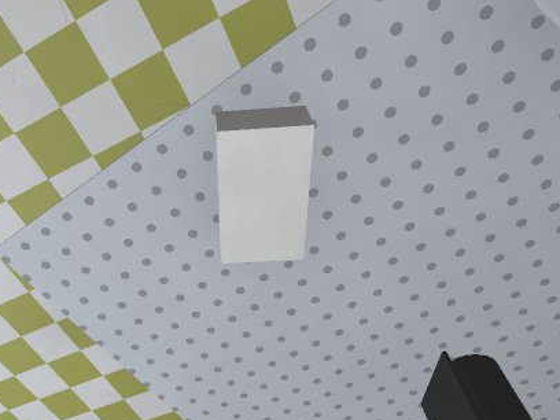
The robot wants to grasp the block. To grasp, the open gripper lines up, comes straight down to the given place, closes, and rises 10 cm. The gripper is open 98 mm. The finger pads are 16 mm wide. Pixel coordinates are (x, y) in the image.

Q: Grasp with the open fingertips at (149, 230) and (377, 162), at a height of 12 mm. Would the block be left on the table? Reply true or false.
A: false
